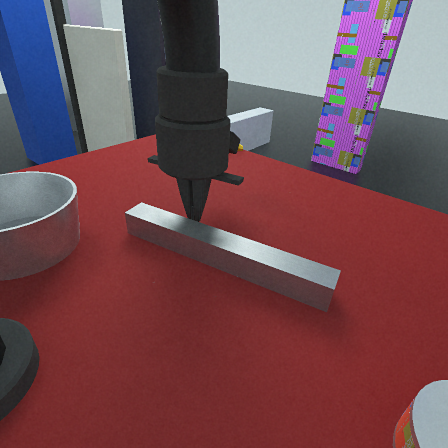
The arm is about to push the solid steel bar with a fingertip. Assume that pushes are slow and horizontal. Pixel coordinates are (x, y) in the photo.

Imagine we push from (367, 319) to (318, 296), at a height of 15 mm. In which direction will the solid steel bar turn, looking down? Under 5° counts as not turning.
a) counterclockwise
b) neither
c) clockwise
b
